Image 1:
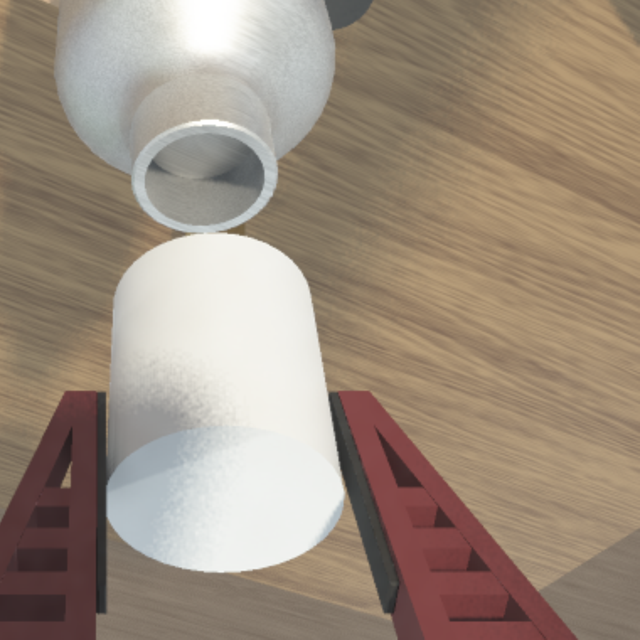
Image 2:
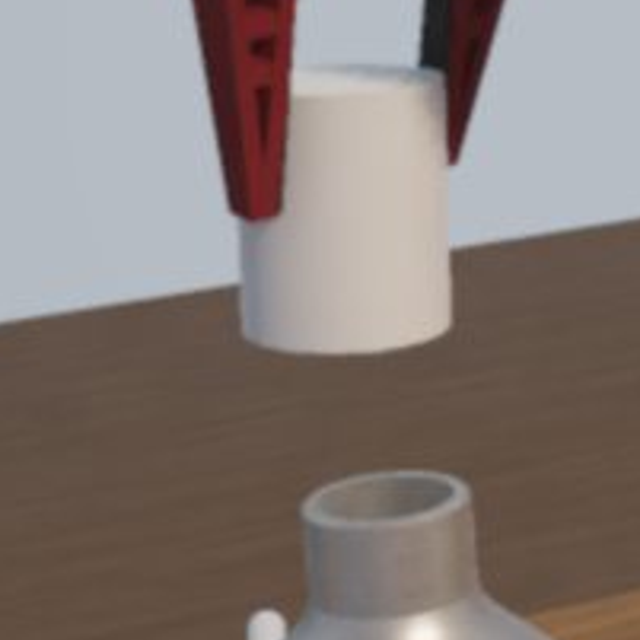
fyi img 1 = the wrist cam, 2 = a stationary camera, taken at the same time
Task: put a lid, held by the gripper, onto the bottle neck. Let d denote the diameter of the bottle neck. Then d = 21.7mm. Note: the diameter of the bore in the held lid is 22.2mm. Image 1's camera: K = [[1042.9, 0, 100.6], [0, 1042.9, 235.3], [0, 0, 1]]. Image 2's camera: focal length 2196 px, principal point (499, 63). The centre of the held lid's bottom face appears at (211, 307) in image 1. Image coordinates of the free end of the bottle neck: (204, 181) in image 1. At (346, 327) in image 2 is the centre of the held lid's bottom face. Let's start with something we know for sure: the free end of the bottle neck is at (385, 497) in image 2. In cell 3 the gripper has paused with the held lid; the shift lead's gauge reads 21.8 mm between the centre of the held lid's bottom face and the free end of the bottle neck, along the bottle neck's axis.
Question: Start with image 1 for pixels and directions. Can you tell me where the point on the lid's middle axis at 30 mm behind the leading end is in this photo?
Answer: (222, 489)
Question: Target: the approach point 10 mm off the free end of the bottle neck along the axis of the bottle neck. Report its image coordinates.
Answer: (208, 226)
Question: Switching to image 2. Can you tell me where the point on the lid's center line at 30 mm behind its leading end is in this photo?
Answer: (339, 94)
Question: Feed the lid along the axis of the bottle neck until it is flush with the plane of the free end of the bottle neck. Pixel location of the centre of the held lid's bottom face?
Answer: (362, 492)
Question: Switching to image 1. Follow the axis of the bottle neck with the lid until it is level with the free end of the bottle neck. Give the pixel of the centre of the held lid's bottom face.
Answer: (202, 202)
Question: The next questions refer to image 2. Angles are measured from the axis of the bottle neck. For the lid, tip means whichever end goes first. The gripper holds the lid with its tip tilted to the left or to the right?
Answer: The tip is tilted to the left.
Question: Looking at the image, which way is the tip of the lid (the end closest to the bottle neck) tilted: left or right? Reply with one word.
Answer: left
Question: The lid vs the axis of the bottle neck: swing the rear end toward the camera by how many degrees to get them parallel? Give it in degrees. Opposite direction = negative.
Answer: -1
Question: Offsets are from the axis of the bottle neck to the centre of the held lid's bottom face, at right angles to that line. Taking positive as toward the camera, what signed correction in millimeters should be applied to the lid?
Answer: +3.1 mm
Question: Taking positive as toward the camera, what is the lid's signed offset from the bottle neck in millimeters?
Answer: -3.1 mm
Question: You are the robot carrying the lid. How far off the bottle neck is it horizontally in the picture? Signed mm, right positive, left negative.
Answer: -2.8 mm
